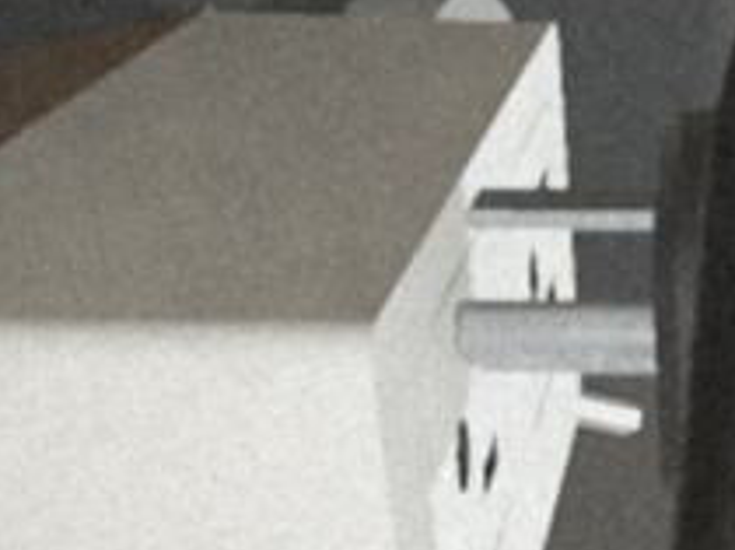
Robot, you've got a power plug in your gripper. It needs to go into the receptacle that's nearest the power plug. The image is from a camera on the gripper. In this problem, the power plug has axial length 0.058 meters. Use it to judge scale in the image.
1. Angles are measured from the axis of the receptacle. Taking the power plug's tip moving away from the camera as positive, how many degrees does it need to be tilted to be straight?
1.7°

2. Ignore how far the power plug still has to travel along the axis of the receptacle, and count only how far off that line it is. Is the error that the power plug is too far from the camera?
No

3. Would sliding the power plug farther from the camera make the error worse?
No

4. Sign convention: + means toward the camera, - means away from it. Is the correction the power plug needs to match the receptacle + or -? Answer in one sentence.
The correction is -.

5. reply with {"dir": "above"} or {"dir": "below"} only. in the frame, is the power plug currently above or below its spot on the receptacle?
{"dir": "above"}

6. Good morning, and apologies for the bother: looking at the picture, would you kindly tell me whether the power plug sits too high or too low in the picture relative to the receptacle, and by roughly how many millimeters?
Too high, by 10.3 mm

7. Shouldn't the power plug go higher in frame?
No
